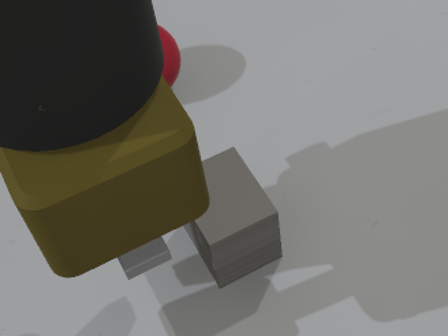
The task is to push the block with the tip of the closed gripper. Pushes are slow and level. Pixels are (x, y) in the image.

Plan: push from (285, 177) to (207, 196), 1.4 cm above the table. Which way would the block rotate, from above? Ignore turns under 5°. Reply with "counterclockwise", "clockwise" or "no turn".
counterclockwise
